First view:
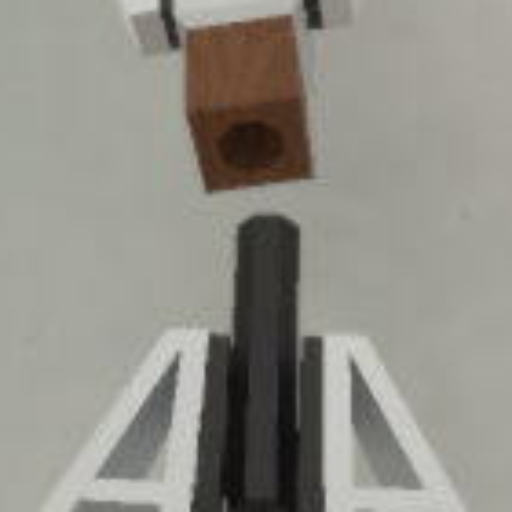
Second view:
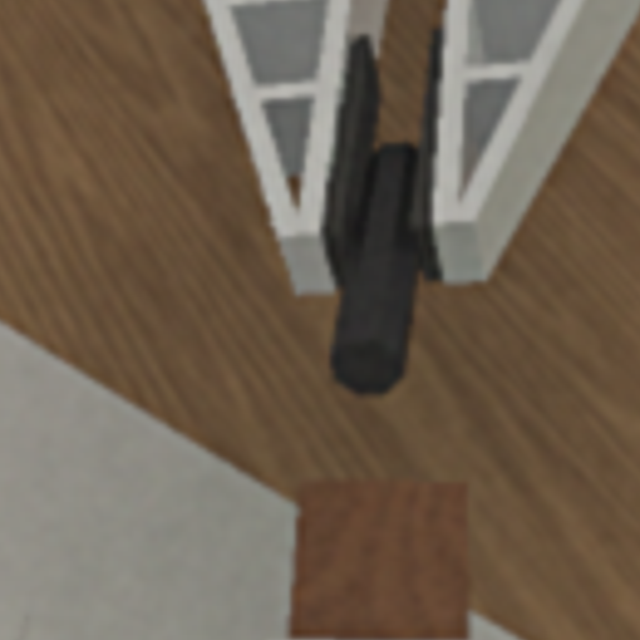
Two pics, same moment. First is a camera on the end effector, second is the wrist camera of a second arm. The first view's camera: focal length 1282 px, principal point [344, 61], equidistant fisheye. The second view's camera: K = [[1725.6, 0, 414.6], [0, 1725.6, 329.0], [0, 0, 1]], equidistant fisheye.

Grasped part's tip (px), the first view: [268, 233]
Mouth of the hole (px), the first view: [250, 146]
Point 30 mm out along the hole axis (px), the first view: [258, 333]
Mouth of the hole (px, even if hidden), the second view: [383, 533]
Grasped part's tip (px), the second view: [366, 368]
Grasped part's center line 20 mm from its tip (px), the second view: [386, 245]
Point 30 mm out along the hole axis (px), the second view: [389, 303]
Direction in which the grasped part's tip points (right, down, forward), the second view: [-0.08, 0.59, -0.80]
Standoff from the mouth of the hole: 17.9 mm
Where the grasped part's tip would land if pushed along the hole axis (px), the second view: [360, 513]
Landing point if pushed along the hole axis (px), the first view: [262, 129]
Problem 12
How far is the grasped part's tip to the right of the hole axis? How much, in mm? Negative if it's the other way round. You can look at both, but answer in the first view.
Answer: 1.6
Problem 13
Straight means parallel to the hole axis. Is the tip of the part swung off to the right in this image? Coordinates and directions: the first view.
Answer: Yes.
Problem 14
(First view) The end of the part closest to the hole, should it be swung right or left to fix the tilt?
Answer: It should be swung left.
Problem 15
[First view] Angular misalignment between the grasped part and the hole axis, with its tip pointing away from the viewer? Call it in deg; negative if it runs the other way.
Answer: -5
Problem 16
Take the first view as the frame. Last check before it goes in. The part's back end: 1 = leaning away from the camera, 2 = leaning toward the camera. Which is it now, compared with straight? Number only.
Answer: 1
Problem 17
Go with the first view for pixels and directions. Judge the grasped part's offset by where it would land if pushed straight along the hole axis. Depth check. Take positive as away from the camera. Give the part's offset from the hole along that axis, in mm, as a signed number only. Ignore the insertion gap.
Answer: -2.7
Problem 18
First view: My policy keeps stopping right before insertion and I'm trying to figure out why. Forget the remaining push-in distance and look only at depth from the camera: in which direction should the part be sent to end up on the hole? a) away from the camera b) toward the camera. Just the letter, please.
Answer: a
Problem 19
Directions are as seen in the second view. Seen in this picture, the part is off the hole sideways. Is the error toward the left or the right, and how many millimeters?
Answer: Toward the left, 2.0 mm
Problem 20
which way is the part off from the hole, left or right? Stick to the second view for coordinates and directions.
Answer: left
